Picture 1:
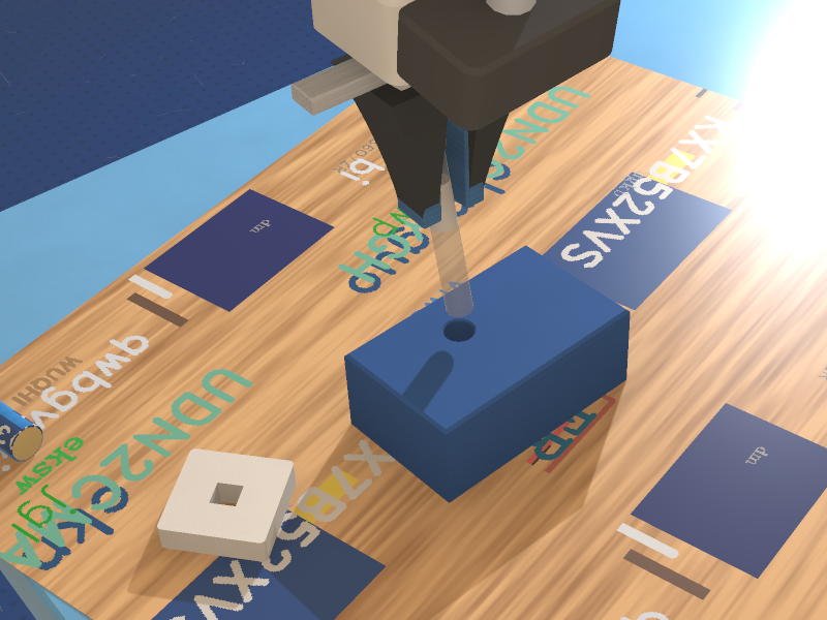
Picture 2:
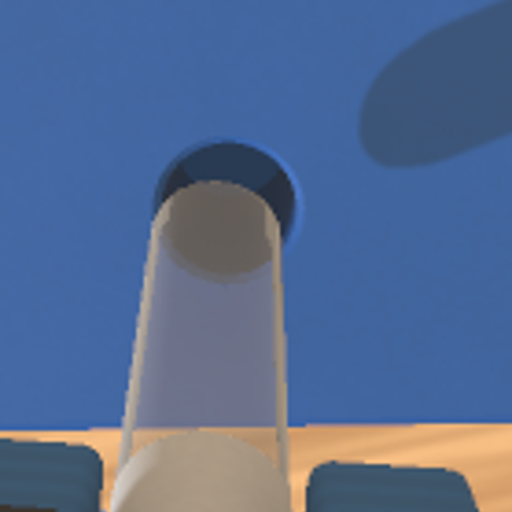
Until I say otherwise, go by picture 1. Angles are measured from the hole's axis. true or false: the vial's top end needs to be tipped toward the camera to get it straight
true
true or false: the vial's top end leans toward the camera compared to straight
false
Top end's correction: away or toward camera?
toward
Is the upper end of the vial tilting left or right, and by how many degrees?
Left, 7 degrees
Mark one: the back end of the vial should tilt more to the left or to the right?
right
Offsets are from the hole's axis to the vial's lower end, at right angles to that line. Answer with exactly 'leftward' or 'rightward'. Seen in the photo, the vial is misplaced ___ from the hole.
rightward
